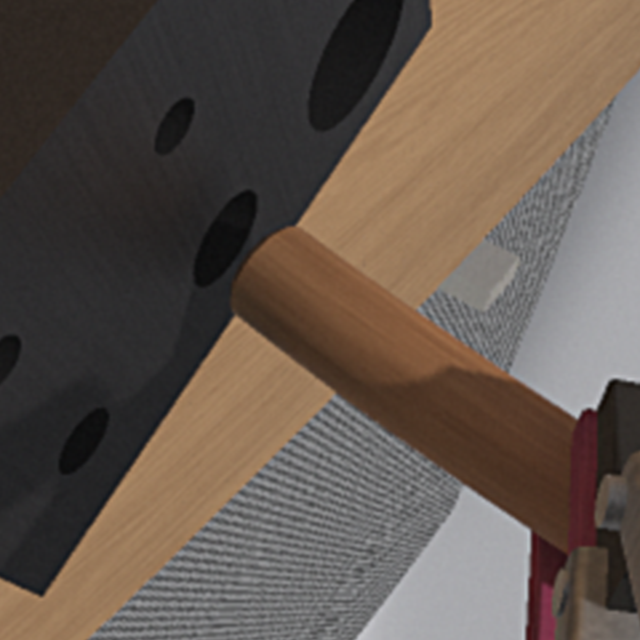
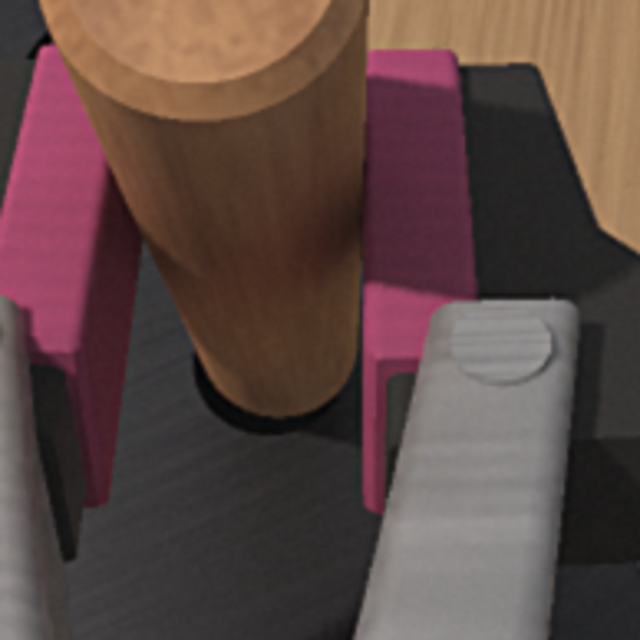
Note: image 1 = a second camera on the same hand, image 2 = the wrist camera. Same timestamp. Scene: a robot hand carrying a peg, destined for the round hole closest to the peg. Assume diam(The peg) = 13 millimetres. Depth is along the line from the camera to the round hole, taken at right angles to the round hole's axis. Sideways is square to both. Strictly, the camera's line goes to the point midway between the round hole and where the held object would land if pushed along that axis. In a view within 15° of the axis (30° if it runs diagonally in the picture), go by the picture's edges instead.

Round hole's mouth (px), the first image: (225, 239)
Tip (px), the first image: (262, 266)
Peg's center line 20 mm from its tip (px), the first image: (395, 365)
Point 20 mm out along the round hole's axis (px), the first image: (371, 322)
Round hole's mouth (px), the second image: (269, 363)
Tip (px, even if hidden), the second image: (279, 343)
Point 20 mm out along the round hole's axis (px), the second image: (258, 279)
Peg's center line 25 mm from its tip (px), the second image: (266, 279)
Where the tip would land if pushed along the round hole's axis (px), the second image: (282, 363)
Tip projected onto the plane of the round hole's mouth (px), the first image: (225, 244)
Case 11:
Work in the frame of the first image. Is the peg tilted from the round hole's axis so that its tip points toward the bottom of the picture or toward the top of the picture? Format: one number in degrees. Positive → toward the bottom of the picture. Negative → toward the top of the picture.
-7
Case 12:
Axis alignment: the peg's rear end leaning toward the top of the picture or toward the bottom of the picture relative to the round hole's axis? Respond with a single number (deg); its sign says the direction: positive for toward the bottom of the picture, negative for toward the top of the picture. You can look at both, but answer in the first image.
7
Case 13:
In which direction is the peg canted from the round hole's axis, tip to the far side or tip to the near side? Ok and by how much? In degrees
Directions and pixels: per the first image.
6° to the far side
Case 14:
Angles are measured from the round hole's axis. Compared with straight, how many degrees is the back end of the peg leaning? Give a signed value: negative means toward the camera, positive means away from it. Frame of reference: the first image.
-6°
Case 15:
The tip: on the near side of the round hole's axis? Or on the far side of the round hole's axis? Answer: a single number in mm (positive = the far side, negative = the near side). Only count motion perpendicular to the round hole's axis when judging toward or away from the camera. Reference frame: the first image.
0.8
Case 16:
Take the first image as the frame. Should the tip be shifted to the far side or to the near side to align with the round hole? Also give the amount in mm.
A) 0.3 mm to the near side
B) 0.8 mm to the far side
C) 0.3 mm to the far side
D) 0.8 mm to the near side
D
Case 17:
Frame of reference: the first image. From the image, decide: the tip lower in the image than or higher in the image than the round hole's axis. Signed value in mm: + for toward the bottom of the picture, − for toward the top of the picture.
0.6
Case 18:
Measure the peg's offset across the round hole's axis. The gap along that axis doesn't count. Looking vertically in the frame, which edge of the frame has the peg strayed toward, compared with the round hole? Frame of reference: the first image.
The bottom edge
